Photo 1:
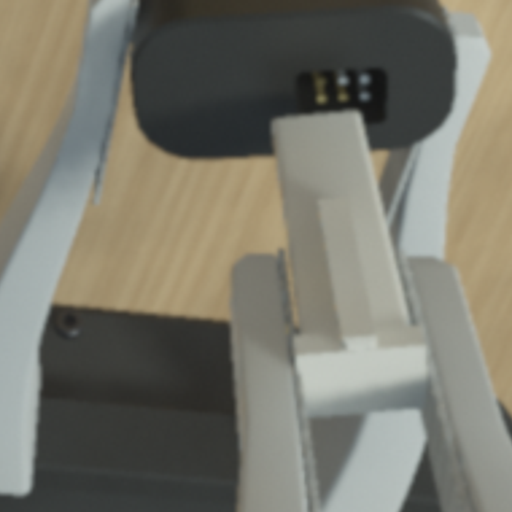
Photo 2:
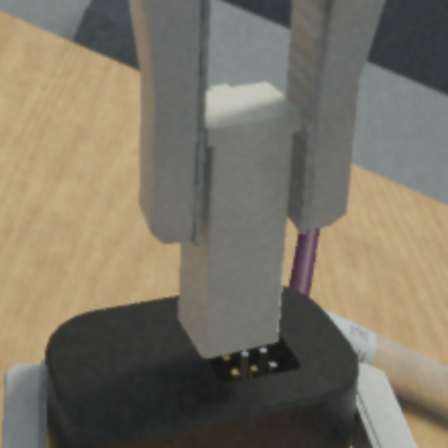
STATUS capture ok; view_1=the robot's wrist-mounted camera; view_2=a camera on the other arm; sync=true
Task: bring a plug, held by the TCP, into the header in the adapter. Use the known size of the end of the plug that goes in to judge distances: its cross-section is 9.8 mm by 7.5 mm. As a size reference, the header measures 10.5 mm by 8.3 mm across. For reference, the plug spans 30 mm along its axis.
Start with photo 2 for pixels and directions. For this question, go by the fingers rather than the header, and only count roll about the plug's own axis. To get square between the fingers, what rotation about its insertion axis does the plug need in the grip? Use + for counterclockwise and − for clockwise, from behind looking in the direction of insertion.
-8°
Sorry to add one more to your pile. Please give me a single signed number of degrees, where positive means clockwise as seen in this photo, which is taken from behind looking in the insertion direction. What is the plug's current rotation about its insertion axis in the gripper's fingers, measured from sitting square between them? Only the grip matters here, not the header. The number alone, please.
-8
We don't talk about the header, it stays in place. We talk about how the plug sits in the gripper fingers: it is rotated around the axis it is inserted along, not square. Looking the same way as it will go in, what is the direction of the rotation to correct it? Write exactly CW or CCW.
CW
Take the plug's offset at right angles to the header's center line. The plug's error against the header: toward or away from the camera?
Toward
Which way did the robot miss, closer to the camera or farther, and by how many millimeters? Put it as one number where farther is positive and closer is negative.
-2.7 mm
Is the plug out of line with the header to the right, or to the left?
left
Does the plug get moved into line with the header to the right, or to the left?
right
